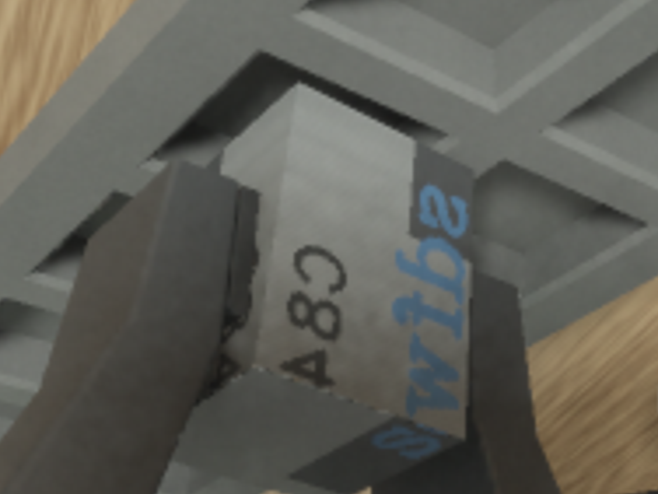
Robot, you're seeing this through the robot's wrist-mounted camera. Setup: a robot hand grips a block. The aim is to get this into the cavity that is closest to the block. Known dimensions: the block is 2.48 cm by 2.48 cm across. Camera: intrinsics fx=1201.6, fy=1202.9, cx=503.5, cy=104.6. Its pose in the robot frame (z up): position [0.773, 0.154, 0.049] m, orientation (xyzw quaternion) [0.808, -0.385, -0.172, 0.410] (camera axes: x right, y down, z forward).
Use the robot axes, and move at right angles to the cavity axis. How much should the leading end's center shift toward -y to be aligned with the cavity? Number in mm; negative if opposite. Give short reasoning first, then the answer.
Move to the right ≈ -3.8 mm, along [0.51, -0.86, 0.00]
Move further from the camera ≈ -2.9 mm, along [-0.86, -0.51, 0.00]
y: -3.8 × -0.86 + -2.9 × -0.51 = 4.7 mm
Answer: -4.7
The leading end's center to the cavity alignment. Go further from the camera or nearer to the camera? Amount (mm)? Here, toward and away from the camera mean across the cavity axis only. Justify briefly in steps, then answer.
Leading end at (329, 174), cavity at (299, 153)
Gap along the axis ≈ 0.9 mm
Pushed straight in, it lands at (330, 168)
Its miss has a component of 13.4 px further from the camera
Scale that way ≈ 4.71 px/mm
Offset = 13.4 / 4.71 = 2.8 mm
Answer: 2.8 mm nearer
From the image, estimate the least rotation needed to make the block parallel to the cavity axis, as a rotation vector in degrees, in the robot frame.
[3, 0, 0]
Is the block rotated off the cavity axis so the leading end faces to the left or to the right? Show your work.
Leading end at (329, 174)
30 mm back along its center line: (300, 406)
If it were straight, that would be at (315, 410)
The difference has a component of 15.3 px to the left
At about 9.59 px/mm, that's 15.3 / 9.59 = 1.6 mm
Its rear end leans asin(1.6 / 30) = 3° that way, so its leading end points to the right
Answer: Right
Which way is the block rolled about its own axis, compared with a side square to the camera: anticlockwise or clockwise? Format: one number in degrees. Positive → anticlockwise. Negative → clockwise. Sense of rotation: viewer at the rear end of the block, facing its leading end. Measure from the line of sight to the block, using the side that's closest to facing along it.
-30
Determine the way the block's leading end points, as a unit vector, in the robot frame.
[0.00, -0.06, -1.00]
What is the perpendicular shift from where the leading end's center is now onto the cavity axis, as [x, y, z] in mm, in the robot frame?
[0.5, 4.7, 0.0]
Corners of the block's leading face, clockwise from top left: (188, 180), (298, 81), (473, 168), (356, 252)
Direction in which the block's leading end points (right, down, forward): [0.01, -0.78, 0.63]
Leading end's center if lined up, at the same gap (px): (298, 159)
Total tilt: 3°
